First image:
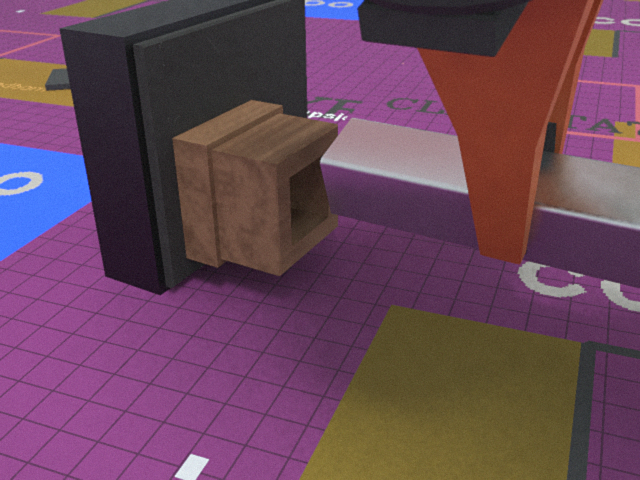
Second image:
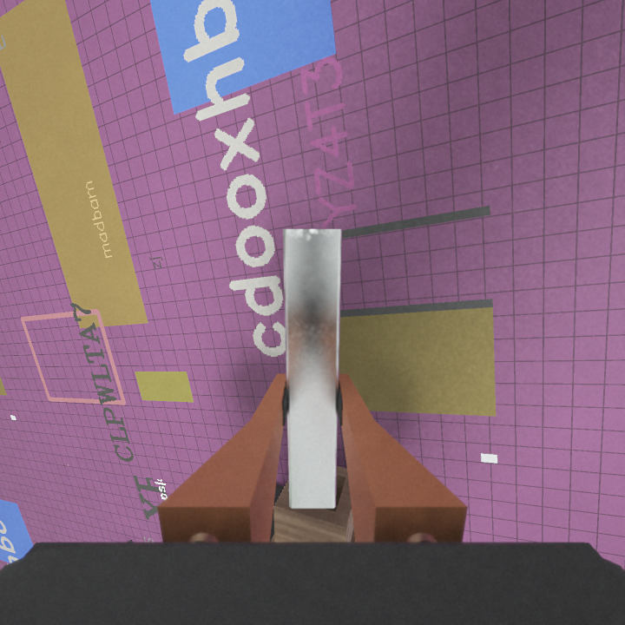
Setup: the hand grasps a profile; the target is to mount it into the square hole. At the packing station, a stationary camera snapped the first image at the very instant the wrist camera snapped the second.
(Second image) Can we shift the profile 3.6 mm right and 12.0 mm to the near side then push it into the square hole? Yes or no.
No. That move goes the wrong way. Twist the profile 18.7° clockwise, as seen from its back end. Move the profile 3.6 mm right and 12.0 mm to the far side. Then push it straight in.

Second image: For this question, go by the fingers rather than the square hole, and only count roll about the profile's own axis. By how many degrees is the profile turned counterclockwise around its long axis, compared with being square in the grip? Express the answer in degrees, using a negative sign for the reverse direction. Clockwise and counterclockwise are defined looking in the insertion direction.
0.0
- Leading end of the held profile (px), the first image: (342, 166)
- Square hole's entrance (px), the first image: (310, 198)
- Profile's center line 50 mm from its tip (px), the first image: (521, 203)
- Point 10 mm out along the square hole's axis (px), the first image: (340, 205)
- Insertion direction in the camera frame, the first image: [-0.87, -0.23, 0.44]
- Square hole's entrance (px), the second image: (320, 487)
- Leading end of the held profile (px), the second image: (312, 489)
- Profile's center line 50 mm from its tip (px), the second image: (312, 389)
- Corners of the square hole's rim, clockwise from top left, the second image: (307, 467), (346, 477), (335, 511), (291, 498)
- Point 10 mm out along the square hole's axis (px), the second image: (320, 470)
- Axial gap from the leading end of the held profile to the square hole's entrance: 10.7 mm
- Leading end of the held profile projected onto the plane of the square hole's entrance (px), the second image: (312, 508)
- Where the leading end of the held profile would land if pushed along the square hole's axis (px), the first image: (309, 159)
